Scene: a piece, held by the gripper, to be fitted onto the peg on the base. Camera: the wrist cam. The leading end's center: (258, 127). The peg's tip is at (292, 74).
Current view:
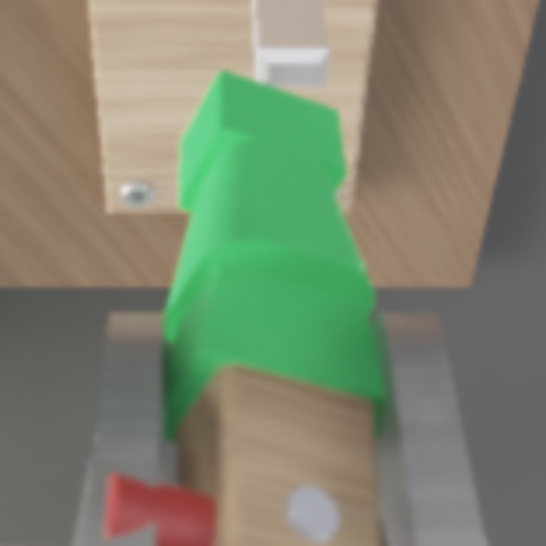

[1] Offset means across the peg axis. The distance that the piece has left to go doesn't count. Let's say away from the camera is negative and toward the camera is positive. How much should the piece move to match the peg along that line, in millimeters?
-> -1.2 mm

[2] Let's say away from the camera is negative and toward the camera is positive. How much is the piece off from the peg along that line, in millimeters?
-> +1.2 mm

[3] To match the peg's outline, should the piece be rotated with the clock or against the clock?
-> against

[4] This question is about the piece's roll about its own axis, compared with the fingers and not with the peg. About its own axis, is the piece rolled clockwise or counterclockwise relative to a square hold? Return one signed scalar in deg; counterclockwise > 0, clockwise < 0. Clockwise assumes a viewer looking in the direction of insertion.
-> -23

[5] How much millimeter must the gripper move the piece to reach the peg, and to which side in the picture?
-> 4.5 mm to the right

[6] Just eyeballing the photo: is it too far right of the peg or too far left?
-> It's too far left.
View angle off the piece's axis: 39°
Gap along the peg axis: 11.3 mm
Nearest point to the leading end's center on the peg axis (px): (297, 132)
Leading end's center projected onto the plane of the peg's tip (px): (255, 68)
